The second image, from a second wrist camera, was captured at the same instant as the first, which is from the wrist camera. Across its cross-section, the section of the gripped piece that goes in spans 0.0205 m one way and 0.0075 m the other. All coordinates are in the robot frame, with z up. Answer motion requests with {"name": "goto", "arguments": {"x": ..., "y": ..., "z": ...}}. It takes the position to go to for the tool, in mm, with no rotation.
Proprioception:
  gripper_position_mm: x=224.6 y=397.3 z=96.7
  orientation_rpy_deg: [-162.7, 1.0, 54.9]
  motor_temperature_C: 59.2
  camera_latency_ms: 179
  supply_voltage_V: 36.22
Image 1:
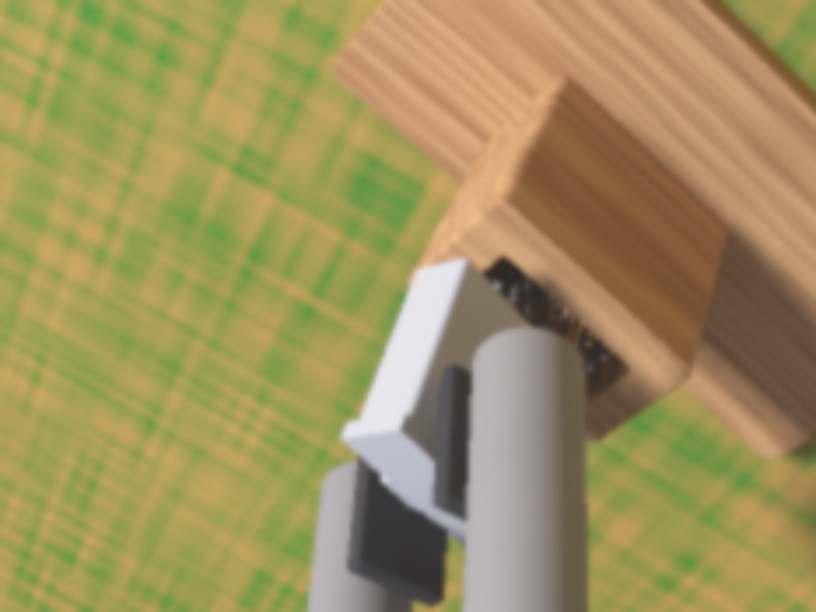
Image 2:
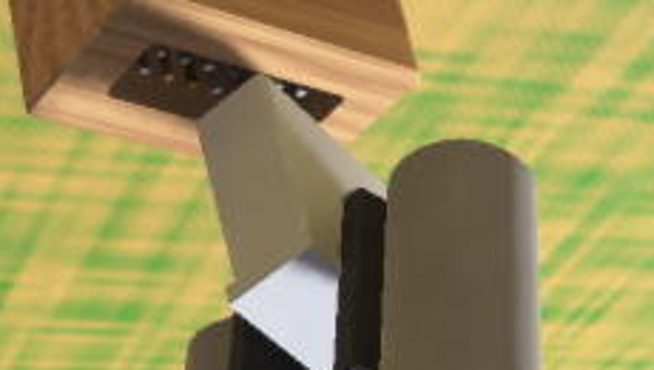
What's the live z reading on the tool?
96.7
